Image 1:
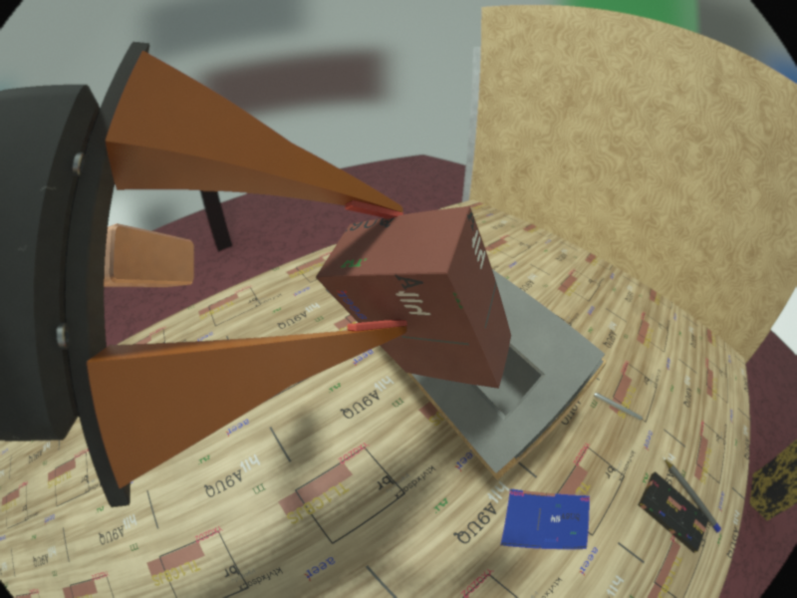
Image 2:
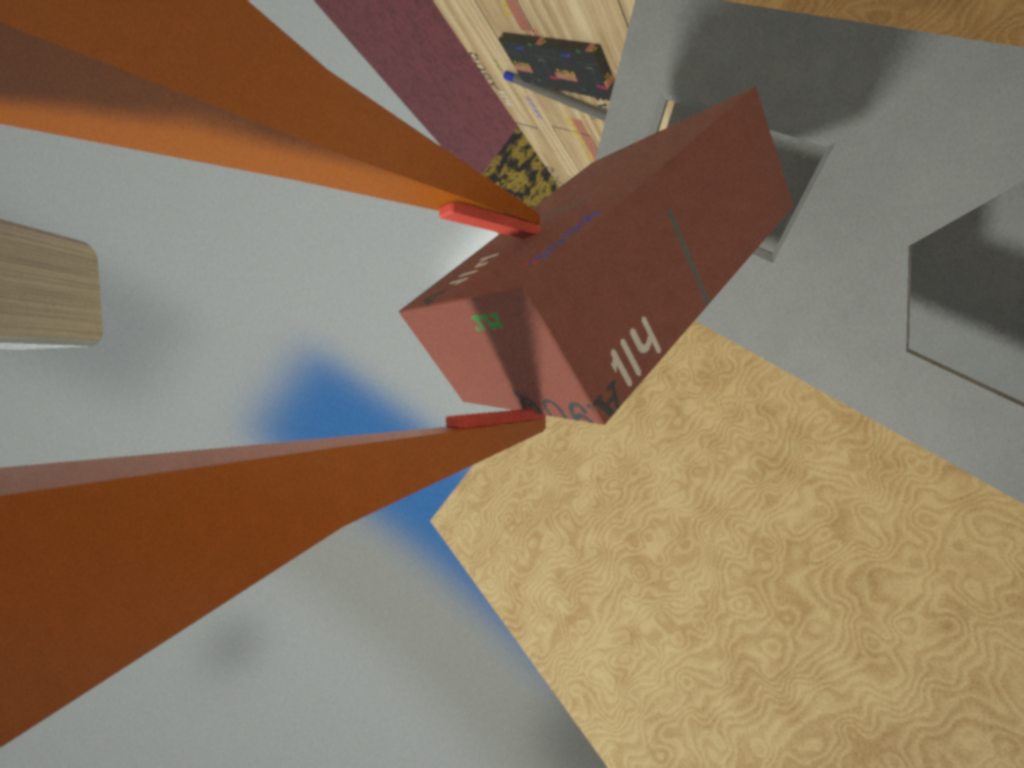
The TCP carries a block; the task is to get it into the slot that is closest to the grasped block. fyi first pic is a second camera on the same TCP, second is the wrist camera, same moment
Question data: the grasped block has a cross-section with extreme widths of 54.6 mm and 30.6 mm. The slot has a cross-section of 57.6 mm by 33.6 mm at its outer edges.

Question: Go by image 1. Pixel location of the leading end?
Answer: [457, 355]
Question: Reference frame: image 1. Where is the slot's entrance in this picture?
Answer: [491, 366]
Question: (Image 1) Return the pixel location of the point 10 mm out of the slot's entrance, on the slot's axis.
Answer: [486, 364]
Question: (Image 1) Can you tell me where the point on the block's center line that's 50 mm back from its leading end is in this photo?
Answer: [424, 300]
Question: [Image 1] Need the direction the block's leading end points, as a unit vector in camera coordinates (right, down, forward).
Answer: [0.46, 0.59, 0.66]
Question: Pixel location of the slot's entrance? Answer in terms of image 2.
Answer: [715, 175]
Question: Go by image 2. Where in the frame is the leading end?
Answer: [681, 181]
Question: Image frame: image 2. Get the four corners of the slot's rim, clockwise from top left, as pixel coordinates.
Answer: [663, 99], [825, 147], [770, 255], [634, 195]
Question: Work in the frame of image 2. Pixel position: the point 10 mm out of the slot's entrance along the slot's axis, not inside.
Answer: [700, 176]
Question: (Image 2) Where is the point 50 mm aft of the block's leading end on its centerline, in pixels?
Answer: [577, 275]
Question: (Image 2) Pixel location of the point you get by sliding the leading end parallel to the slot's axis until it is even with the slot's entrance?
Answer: [737, 173]
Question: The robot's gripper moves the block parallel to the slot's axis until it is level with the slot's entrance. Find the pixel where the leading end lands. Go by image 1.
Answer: [481, 362]
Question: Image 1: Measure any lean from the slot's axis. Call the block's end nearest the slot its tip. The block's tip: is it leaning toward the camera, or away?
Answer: away
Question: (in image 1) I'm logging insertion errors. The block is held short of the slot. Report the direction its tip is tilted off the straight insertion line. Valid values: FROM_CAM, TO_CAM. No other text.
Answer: FROM_CAM
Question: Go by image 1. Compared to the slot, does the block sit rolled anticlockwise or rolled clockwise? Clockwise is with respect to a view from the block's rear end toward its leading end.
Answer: anticlockwise
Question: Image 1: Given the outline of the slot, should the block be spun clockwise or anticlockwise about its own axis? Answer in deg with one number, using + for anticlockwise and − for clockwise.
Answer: -35
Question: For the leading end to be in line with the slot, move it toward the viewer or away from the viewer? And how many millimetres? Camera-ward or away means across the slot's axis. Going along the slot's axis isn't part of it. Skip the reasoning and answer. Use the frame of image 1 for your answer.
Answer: toward, 7 mm
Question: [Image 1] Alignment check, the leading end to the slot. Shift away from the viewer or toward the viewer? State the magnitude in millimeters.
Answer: toward, 7 mm
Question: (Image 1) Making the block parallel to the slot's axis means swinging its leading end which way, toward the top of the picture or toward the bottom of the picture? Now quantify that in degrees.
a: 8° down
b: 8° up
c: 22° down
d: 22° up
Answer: d
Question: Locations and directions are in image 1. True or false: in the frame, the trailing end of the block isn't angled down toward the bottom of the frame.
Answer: True
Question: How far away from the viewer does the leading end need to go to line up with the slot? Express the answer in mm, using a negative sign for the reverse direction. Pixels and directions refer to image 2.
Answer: 7
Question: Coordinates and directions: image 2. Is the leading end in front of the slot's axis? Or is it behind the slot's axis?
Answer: in front
